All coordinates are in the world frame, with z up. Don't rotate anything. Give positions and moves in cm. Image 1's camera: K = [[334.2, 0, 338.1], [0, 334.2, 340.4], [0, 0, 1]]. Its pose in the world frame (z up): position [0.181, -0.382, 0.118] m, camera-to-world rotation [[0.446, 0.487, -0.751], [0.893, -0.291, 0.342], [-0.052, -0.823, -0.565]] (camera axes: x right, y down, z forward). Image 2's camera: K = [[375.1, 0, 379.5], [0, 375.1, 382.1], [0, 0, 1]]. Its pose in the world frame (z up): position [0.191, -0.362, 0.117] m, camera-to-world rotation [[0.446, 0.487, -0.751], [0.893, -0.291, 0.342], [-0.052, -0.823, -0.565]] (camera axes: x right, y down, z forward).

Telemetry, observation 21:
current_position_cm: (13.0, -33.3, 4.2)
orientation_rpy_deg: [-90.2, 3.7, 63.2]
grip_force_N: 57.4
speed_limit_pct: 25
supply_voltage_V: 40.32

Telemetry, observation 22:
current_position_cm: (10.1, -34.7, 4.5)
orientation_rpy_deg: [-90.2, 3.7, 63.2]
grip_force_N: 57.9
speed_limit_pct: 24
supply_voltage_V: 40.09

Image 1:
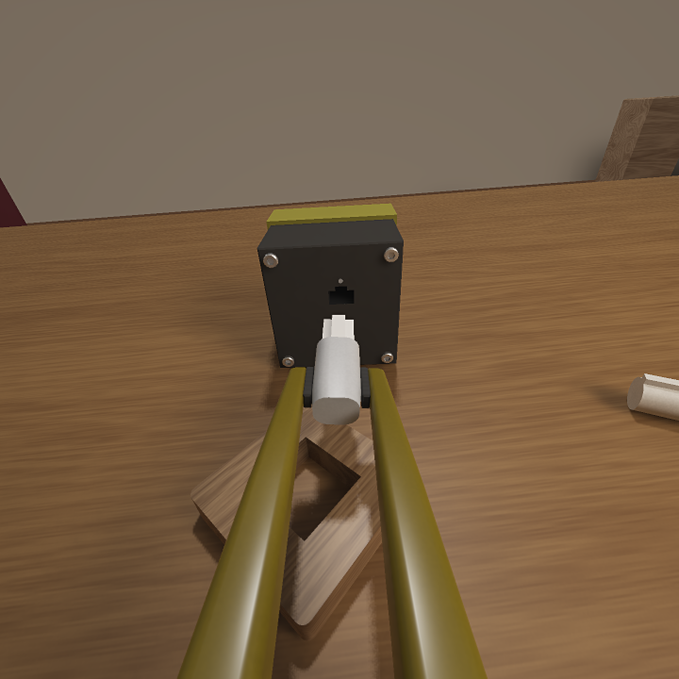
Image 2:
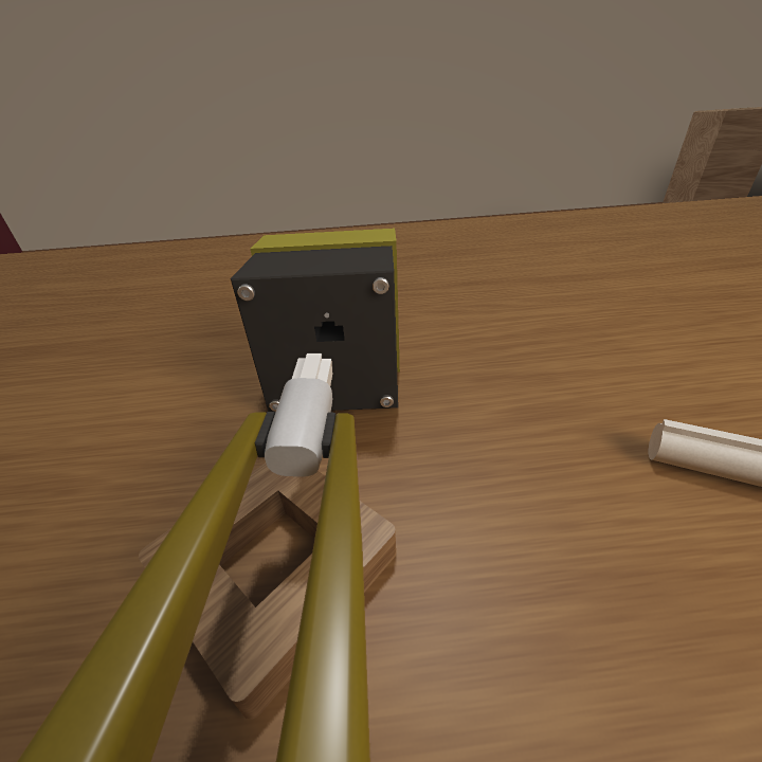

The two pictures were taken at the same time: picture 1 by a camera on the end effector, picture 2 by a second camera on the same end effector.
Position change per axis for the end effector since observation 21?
(-2.9, -1.4, 0.3)

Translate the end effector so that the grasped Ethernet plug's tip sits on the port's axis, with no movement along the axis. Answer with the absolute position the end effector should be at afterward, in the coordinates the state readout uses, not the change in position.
(10.1, -34.6, 4.2)
